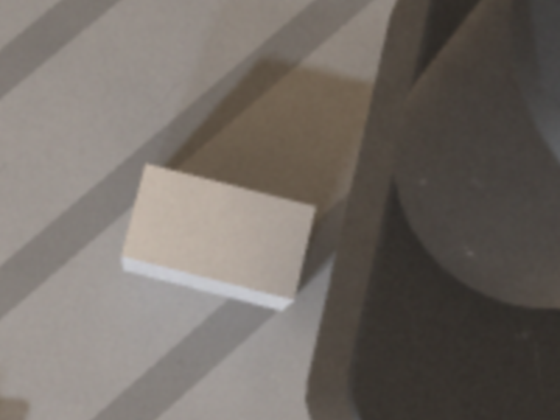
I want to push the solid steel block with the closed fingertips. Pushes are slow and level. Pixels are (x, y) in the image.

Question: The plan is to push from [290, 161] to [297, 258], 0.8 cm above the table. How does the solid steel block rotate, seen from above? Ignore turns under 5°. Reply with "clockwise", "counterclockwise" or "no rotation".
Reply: clockwise
